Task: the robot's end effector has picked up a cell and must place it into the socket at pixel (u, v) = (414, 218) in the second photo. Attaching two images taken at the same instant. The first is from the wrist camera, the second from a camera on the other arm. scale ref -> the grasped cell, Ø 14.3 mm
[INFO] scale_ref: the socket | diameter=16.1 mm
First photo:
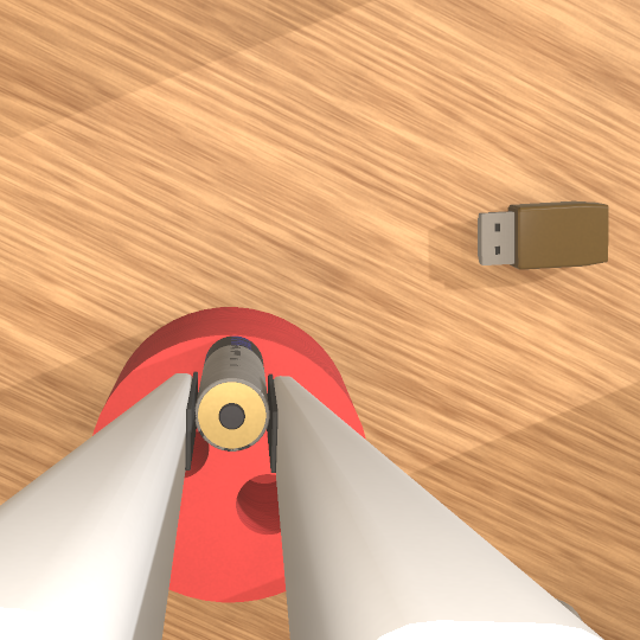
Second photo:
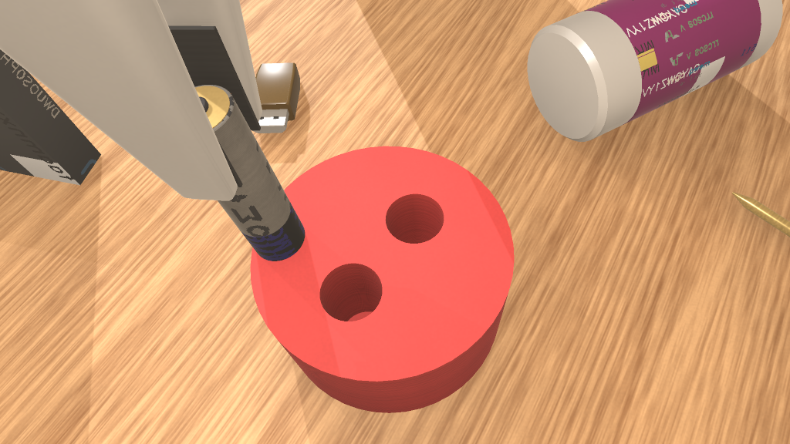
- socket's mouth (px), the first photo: (268, 504)
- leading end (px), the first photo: (234, 364)
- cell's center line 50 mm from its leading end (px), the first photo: (231, 415)
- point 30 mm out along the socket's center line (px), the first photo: (272, 559)
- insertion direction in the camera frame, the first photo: [0.01, -0.18, 0.98]
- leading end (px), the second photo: (280, 238)
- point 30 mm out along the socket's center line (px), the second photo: (409, 148)
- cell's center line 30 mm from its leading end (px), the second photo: (237, 172)
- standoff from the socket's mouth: 0.5 mm
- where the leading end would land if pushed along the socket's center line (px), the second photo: (280, 239)
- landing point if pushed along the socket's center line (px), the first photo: (234, 364)
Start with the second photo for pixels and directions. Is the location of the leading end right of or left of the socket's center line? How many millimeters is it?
left, 36.9 mm
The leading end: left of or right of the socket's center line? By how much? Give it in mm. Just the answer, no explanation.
left, 36.9 mm
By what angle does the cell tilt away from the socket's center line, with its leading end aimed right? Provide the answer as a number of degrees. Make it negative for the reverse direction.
3
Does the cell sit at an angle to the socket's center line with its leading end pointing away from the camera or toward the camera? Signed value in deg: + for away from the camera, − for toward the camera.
-1
